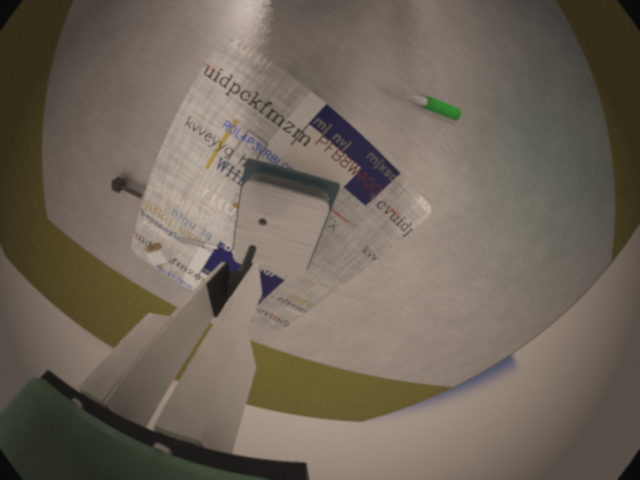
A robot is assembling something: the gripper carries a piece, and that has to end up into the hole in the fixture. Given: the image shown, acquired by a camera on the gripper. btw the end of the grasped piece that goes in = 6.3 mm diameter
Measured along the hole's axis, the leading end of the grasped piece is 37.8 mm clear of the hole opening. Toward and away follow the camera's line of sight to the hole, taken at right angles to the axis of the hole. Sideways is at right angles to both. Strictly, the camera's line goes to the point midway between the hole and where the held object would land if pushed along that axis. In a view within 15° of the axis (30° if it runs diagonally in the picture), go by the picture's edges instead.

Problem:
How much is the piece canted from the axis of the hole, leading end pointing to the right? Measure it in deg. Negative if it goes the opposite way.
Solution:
1.4
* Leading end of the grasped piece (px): x=252, y=248
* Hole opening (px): x=262, y=222
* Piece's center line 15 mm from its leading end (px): x=247, y=260
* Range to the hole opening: 21.2 cm
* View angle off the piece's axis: 40.3 deg
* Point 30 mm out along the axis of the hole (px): x=255, y=242
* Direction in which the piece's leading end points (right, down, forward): [0.02, -0.57, 0.82]
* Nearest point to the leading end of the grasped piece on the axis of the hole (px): x=253, y=248
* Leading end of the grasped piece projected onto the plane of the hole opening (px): x=262, y=222
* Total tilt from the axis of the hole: 1.4 deg
